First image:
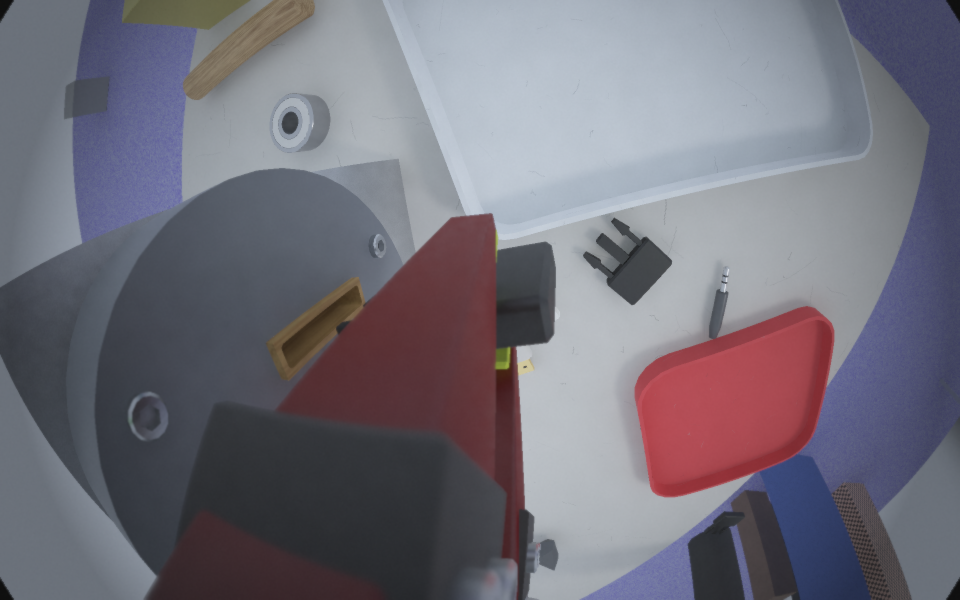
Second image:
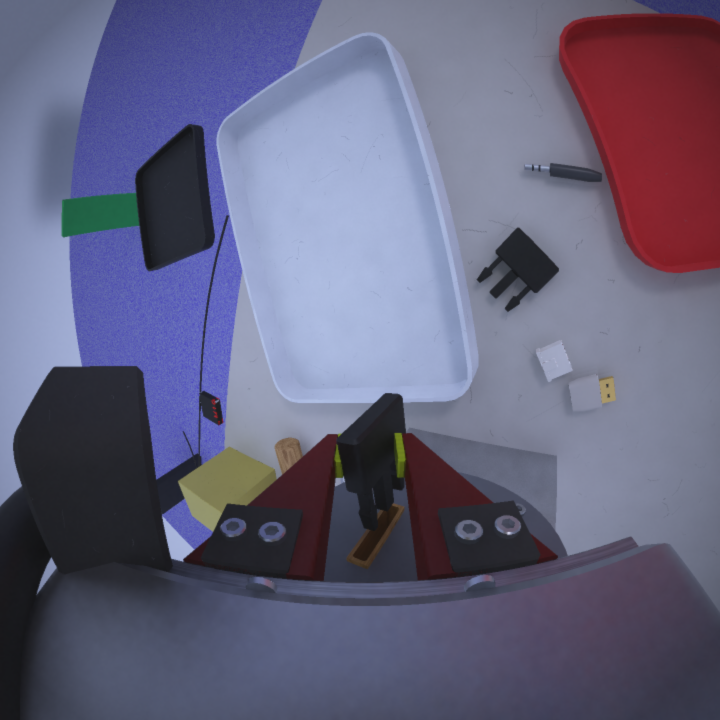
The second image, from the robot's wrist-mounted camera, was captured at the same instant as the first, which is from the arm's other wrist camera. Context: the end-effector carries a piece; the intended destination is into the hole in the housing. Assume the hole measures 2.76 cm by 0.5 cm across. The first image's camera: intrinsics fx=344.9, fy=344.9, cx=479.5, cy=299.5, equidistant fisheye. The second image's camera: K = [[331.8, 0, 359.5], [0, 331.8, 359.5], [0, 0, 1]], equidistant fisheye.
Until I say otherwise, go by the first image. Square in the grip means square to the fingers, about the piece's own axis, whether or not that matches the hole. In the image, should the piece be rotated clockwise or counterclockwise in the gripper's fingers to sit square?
counterclockwise
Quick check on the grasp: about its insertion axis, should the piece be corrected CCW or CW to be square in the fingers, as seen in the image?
CCW
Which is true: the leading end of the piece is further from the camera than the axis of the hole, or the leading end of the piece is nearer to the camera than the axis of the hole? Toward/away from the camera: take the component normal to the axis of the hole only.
further
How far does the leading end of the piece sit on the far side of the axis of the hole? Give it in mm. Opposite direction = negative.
5
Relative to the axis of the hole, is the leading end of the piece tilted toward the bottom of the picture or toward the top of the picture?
down
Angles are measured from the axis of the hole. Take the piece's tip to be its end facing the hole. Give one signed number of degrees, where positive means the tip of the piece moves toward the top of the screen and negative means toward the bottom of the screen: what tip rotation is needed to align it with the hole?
6
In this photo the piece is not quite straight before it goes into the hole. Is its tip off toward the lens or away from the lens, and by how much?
Away from the lens, 3°
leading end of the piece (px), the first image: (371, 309)
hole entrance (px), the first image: (327, 321)
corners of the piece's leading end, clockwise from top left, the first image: (335, 327), (392, 278), (398, 295), (344, 348)
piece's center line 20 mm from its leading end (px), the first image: (461, 295)
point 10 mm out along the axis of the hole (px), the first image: (367, 321)
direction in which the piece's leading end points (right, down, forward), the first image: [-0.95, 0.14, 0.29]
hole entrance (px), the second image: (377, 531)
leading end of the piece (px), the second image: (385, 506)
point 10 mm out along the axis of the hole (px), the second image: (377, 512)
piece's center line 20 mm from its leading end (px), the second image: (378, 460)
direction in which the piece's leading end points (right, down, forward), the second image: [0.14, 0.95, 0.29]
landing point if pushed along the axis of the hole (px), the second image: (385, 520)
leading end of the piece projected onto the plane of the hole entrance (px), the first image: (342, 310)
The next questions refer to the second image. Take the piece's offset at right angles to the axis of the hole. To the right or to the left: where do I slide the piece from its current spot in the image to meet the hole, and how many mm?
To the left, 3 mm
